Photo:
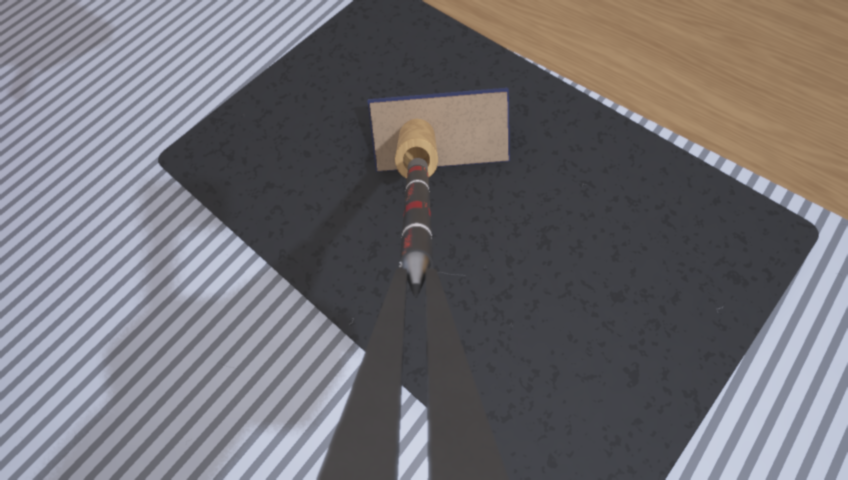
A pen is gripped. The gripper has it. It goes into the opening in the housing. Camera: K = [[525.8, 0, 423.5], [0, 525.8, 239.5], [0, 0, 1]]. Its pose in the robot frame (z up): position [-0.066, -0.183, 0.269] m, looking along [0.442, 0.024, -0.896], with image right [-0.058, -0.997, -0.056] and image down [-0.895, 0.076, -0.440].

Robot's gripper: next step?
It's lined up and straight, so slide it straight in.

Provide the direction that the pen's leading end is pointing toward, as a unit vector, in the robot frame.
[0.75, 0.00, -0.66]

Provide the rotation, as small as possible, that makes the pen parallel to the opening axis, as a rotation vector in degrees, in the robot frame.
[0, 0, 0]

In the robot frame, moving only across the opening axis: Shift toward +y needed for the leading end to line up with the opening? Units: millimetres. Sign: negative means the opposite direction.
+1

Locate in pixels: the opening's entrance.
[416, 160]

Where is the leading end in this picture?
[417, 167]

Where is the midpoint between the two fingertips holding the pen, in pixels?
[416, 274]

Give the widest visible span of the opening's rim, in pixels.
27 px

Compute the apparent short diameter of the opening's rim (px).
27 px

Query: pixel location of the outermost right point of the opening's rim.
[430, 160]

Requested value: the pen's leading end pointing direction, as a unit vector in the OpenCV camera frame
[-0.01, -0.38, 0.92]

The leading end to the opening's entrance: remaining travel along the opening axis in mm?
Unclear from nearly end-on: roughly 0 to 28 mm. A look from the side would help.

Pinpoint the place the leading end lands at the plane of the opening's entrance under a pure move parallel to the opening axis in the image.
[417, 158]

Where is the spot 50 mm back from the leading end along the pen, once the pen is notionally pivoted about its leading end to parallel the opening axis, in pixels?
[417, 196]
